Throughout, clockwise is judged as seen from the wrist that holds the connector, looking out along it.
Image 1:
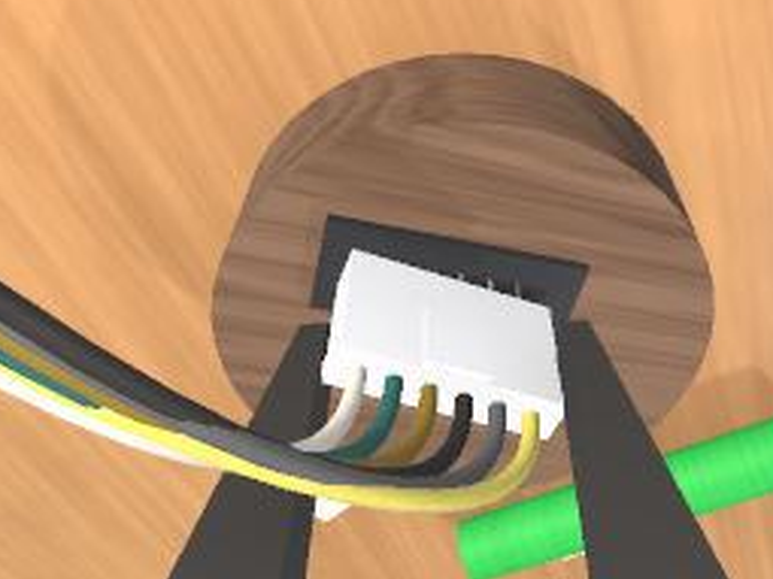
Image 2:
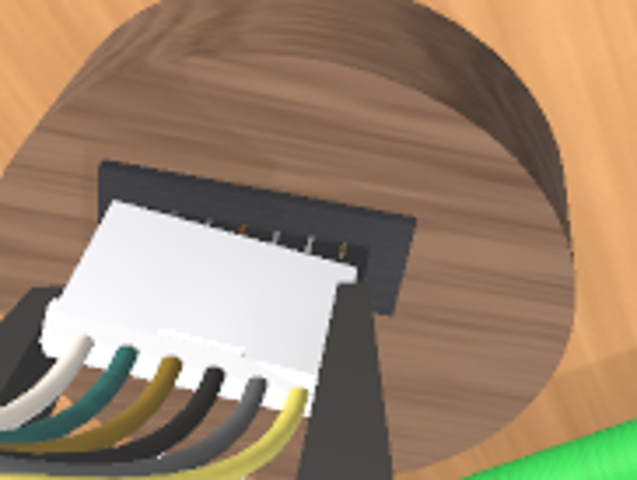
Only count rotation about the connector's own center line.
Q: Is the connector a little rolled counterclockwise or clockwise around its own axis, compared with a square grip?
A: clockwise
